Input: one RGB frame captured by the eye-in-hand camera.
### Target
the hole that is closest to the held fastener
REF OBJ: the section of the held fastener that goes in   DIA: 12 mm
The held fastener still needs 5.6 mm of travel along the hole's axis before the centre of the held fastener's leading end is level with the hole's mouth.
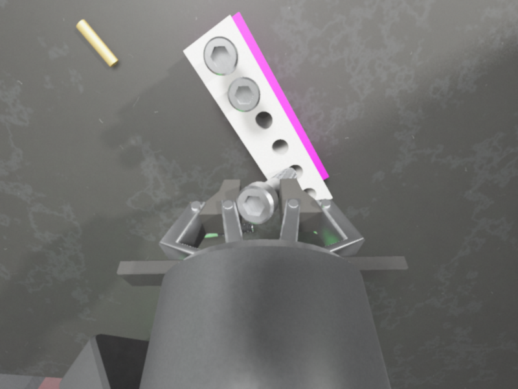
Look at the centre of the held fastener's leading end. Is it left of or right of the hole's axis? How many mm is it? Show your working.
Tip at (289, 175), hole at (294, 172)
Gap along the axis ≈ 5.6 mm
Pushed straight in, it lands at (288, 172)
Its miss has a component of 6.4 px left
Scale that way ≈ 1.35 px/mm
Offset = 6.4 / 1.35 = 4.7 mm
=> 4.7 mm left
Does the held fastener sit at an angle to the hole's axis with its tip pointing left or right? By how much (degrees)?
14 degrees right
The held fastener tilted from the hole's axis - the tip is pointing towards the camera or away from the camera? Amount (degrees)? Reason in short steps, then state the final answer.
Tip at (289, 175)
50 mm back along its center line: (270, 191)
If it were straight, that would be at (298, 208)
The difference has a component of 21.5 px towards the camera
At about 1.6 px/mm, that's 21.5 / 1.6 = 13.4 mm
Its back end leans asin(13.4 / 50) = 16° that way, so its tip points away from the camera
=> 16 degrees away
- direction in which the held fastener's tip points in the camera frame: [0.32, -0.25, 0.91]
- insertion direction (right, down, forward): [0.00, -0.43, 0.90]
